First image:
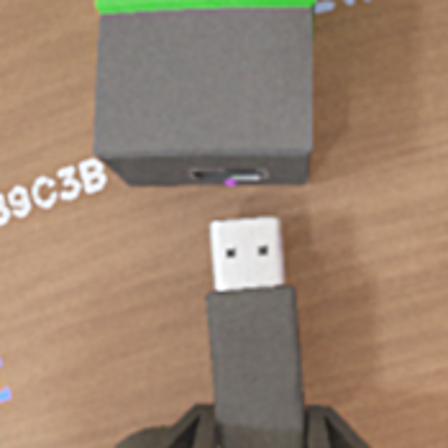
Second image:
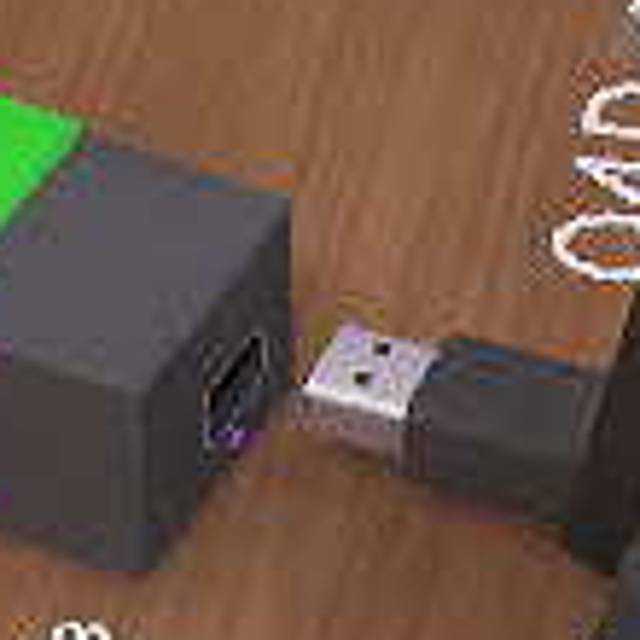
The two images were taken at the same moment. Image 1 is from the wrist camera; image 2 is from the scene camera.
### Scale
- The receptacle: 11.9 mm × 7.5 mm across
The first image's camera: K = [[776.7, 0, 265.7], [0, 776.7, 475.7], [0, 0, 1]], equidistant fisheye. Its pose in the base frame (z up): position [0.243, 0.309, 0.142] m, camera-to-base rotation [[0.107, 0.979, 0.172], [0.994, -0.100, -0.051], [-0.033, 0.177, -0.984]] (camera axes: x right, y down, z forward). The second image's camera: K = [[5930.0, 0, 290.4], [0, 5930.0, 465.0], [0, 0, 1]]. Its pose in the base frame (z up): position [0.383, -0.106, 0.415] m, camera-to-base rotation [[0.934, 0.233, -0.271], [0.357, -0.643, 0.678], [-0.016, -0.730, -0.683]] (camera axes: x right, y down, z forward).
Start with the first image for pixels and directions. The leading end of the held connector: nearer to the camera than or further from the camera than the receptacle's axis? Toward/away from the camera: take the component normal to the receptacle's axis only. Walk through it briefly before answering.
The first image: tip at (245, 222), receptacle at (228, 174)
The second image: tip at (323, 377), receptacle at (233, 389)
Let g be the gap along the axis, d the offset away from the first image's camera, and s the offset to the right in the first image
s ≈ 2.8 mm
In the first image it looks 7.8 mm out along the axis: 0.98 g + 0.21 d = 7.8
In the second image it looks -4.0 mm across the axis (down is positive): 0.74 d - 0.67 s = -4.0
Solving: g = 8.6 mm, d = -2.9 mm
Final answer: nearer

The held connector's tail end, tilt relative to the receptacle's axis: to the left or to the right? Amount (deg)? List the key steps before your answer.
Tip at (245, 222)
30 mm back along its center line: (260, 405)
If it were straight, that would be at (243, 405)
The difference has a component of 17.0 px to the right
At about 6.14 px/mm, that's 17.0 / 6.14 = 2.8 mm
Its tail end leans asin(2.8 / 30) = 5° that way, so its tip points to the left
Final answer: 5° right

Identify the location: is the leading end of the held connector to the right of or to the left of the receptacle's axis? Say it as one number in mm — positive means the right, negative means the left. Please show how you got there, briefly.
Tip at (245, 222), receptacle at (228, 174)
Gap along the axis ≈ 8.6 mm
Pushed straight in, it lands at (245, 170)
Its miss has a component of 17.3 px to the right
Scale that way ≈ 6.11 px/mm
Offset = 17.3 / 6.11 = 2.8 mm
Final answer: 2.8

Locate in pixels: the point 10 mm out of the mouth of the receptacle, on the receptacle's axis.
(227, 232)

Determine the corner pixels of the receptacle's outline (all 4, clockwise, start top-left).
(189, 169), (263, 169), (265, 178), (195, 178)

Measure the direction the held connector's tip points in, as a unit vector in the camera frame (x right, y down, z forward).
[-0.08, -0.98, -0.19]

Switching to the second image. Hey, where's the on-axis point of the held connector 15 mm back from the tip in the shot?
(463, 416)

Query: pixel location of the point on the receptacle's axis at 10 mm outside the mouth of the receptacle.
(321, 419)

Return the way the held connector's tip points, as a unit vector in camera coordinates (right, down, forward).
[-0.92, -0.26, 0.28]

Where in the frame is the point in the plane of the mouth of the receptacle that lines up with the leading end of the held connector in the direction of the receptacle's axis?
(247, 351)
